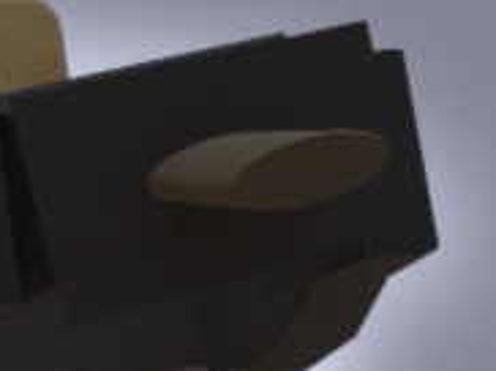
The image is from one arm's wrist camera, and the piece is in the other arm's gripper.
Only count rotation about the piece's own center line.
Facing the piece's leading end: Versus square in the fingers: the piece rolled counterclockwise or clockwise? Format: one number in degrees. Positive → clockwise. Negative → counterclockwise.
-9

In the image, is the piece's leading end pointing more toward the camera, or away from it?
toward
